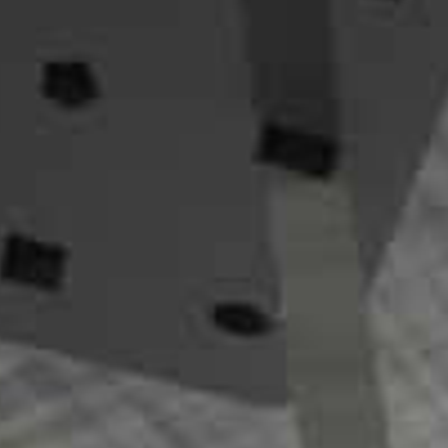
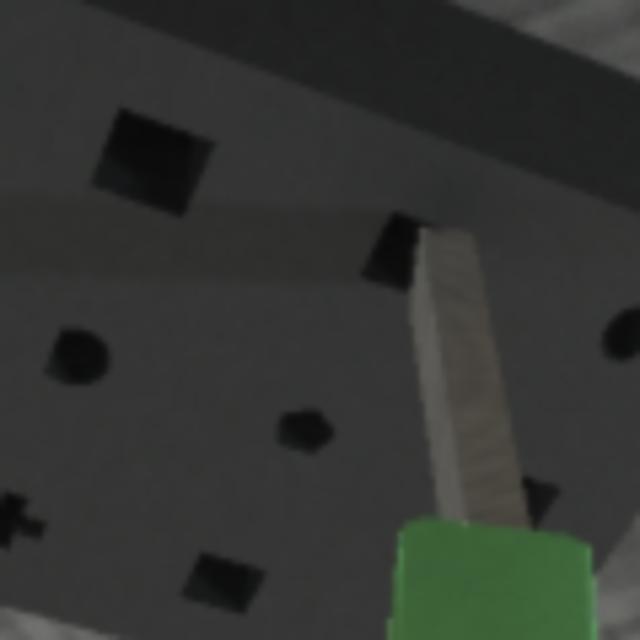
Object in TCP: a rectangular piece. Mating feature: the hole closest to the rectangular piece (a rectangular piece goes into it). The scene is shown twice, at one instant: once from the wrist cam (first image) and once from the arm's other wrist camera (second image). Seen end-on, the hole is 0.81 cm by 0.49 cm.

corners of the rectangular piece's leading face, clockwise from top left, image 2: (420, 228), (472, 232), (461, 310), (410, 307)
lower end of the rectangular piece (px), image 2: (441, 270)
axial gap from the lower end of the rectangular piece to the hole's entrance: 3.6 mm

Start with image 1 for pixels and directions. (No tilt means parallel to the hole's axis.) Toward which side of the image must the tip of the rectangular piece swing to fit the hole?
Right

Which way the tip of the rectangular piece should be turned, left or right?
It should be turned to the right.
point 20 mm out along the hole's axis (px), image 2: (401, 401)

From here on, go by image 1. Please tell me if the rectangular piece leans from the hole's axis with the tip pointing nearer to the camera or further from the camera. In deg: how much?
nearer, 1 degree

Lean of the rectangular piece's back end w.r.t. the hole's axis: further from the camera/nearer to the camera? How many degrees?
further, 1 degree
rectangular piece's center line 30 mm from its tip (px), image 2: (472, 458)
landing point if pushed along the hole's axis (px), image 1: (310, 181)
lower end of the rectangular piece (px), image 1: (308, 203)

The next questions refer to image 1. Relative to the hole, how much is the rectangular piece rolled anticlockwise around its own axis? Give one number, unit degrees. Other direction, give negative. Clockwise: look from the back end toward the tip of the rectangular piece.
17
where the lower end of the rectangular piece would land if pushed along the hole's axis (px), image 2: (440, 244)
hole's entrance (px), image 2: (400, 252)
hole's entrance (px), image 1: (297, 152)

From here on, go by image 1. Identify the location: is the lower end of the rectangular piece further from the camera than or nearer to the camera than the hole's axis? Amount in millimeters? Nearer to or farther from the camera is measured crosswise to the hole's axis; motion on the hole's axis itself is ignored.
further, 3.4 mm

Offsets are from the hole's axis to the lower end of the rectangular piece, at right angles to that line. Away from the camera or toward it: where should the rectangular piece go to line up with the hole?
Toward it
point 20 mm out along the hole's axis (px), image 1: (281, 278)

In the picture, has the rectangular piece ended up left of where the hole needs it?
No

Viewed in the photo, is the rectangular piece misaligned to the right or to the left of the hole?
Right
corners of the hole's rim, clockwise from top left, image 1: (265, 121), (341, 144), (328, 182), (253, 160)
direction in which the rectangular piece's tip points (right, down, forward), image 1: [-0.11, -0.81, 0.57]
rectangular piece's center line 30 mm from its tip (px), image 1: (339, 415)

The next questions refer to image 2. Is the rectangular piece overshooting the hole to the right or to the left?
right

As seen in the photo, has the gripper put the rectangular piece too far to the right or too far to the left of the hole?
It has put it too far to the right.

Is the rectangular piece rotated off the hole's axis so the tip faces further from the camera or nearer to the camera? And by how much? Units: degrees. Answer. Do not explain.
further, 9 degrees
